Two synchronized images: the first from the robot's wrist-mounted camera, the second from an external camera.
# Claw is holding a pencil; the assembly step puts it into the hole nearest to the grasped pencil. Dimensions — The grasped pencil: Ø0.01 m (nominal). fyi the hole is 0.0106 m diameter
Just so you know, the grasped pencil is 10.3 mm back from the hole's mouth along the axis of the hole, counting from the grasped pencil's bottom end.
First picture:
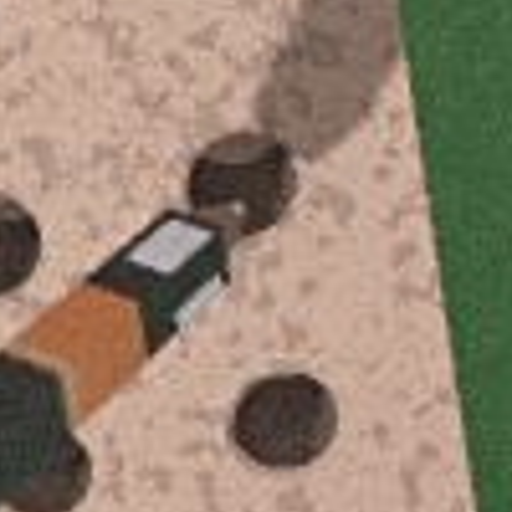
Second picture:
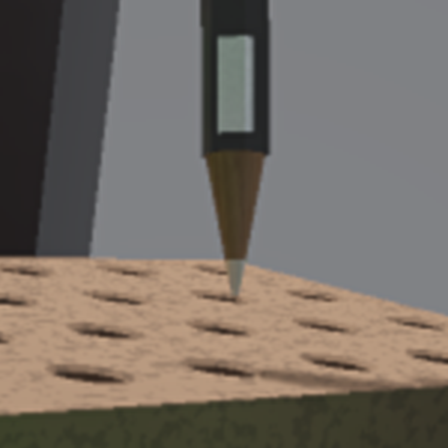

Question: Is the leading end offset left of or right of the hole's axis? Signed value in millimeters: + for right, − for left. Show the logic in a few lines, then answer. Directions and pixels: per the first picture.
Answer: Leading end at [238, 207], hole at [242, 187]
Gap along the axis ≈ 10.3 mm
Pushed straight in, it lands at [236, 179]
Its miss has a component of 6.4 px left
Scale that way ≈ 10.32 px/mm
Offset = 6.4 / 10.32 = 0.6 mm
So: -0.6

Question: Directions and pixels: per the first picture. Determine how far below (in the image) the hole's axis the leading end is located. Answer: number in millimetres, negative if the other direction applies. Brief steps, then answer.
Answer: Leading end at [238, 207], hole at [242, 187]
Gap along the axis ≈ 10.3 mm
Pushed straight in, it lands at [236, 179]
Its miss has a component of 7.4 px up in the image
Scale that way ≈ 10.13 px/mm
Offset = 7.4 / 10.13 = 0.7 mm
So: -0.7

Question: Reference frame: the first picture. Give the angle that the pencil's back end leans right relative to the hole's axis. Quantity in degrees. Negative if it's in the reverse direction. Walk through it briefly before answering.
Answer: Leading end at [238, 207]
50 mm back along its center line: [70, 359]
If it were straight, that would be at [252, 379]
The difference has a component of 182.5 px left
At about 12.74 px/mm, that's 182.5 / 12.74 = 14.3 mm
Its back end leans asin(14.3 / 50) = 17° that way, so its leading end points right
So: -17

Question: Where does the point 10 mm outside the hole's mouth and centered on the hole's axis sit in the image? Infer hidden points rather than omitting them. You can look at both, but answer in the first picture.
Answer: [244, 214]

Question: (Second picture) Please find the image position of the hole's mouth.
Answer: [223, 367]

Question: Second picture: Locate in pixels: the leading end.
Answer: [235, 296]

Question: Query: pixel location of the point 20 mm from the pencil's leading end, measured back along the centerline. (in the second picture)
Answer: [235, 155]

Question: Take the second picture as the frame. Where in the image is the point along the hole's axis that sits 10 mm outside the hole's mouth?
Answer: [232, 298]

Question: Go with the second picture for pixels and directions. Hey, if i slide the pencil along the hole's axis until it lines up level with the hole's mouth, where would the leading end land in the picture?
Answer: [225, 366]
